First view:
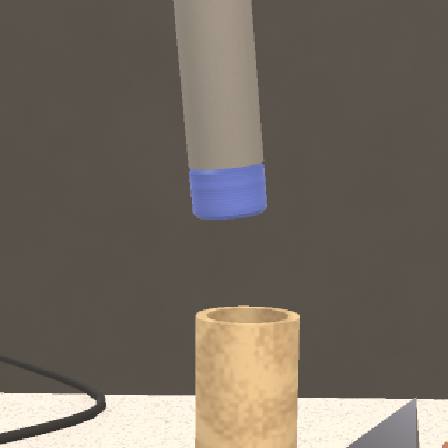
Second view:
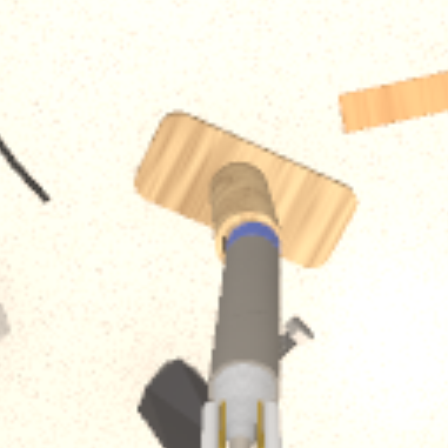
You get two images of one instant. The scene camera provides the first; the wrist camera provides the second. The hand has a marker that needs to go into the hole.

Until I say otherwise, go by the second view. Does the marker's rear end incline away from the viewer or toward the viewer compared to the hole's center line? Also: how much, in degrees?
1 degree toward

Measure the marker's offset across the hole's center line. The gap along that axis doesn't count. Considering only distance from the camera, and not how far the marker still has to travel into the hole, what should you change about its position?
Move it farther from the camera

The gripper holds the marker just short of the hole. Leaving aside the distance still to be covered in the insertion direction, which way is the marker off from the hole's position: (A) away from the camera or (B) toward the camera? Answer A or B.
B

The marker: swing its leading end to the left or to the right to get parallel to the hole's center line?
left

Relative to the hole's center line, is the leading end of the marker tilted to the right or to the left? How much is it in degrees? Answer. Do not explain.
6 degrees right
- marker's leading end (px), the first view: (230, 214)
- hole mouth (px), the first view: (247, 315)
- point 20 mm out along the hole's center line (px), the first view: (248, 228)
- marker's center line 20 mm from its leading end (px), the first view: (222, 127)
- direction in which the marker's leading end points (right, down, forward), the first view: [0.10, 0.96, 0.26]
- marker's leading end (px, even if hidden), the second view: (253, 245)
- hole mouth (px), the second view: (249, 243)
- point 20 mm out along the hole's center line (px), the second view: (253, 267)
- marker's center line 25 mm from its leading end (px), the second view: (251, 279)
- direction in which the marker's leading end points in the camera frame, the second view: [0.04, -0.29, 0.95]
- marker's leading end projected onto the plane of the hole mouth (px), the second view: (248, 219)
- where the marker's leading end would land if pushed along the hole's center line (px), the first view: (229, 309)

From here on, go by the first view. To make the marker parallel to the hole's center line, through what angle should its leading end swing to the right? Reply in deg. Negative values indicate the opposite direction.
-5

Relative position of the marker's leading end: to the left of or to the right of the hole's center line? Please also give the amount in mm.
4.3 mm left

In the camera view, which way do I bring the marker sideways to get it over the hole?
To the right
